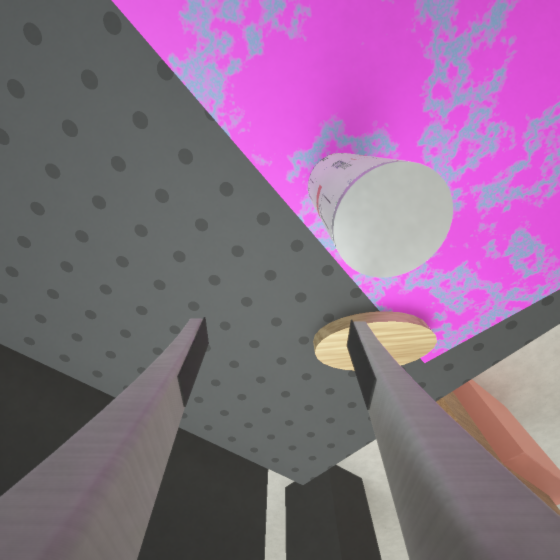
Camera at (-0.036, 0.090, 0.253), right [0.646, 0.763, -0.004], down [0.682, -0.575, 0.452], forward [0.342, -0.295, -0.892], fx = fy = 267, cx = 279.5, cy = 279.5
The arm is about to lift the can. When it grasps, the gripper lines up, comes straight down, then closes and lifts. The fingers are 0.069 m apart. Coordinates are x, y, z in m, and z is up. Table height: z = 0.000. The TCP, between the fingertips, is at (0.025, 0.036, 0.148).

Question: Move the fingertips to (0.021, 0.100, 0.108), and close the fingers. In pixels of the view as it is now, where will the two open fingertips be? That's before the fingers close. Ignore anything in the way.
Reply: (299, 219) and (424, 222)

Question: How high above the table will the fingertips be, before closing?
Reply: 0.108 m

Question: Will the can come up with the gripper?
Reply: Yes
